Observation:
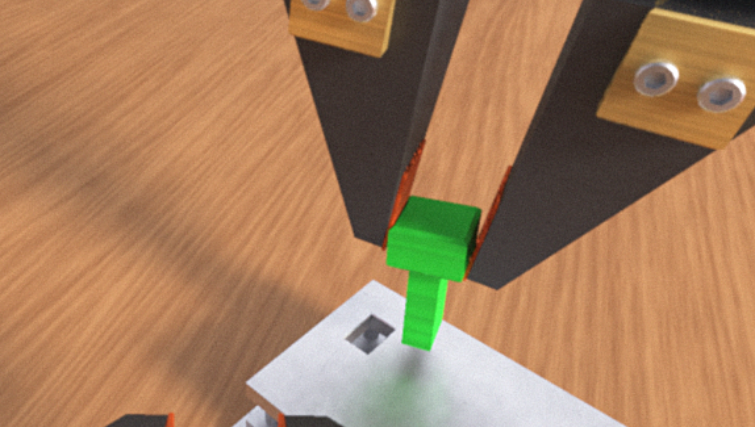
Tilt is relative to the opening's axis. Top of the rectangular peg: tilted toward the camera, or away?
Away
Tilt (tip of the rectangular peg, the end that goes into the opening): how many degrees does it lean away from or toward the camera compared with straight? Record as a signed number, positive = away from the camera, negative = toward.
-4.4°
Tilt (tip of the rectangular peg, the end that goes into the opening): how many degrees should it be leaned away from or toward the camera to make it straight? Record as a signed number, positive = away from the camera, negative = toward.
4.4°
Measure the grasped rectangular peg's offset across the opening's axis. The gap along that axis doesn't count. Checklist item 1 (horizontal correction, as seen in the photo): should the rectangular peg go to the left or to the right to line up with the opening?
Left
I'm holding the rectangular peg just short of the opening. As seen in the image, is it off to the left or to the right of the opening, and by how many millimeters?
To the right, 13.1 mm
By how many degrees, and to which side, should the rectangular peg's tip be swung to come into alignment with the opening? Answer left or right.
4.8 degrees, left
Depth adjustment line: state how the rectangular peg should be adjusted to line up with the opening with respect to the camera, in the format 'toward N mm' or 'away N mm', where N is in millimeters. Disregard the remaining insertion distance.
away 1.8 mm
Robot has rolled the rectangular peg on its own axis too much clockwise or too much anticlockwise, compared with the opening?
anticlockwise
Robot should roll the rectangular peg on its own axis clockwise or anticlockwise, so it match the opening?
clockwise
